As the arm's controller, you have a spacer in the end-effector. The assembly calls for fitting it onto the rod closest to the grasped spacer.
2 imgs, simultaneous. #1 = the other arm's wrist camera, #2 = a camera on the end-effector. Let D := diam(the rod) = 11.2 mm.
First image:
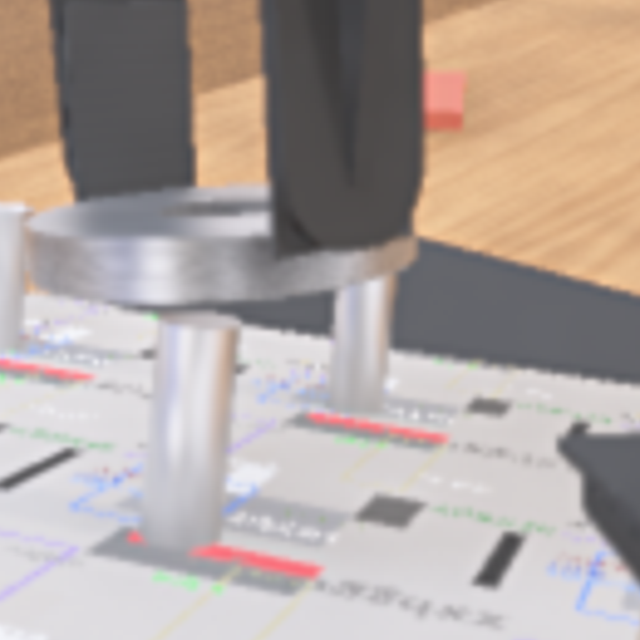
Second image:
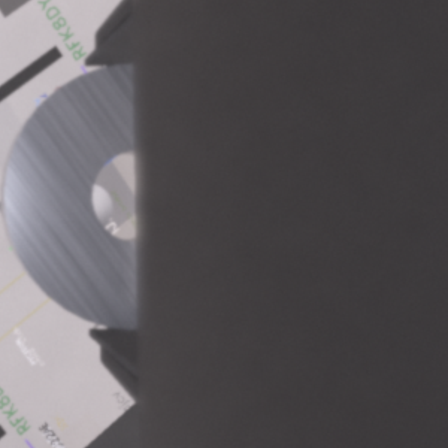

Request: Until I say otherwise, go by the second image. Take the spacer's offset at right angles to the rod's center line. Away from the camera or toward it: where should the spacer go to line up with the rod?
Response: Toward it
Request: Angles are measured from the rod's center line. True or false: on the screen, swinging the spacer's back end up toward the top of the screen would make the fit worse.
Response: True
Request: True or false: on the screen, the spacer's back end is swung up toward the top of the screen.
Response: True
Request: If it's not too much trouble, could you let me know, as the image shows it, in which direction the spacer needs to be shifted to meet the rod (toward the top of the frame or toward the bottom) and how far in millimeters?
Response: Toward the bottom of the frame, 4 mm
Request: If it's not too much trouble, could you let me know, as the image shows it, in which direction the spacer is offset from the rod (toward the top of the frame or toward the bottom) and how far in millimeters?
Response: Toward the top of the frame, 4 mm
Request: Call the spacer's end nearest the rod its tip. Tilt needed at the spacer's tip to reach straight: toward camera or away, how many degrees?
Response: Toward, 7.8°
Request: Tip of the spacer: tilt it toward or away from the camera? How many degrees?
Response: Toward, 7.8°
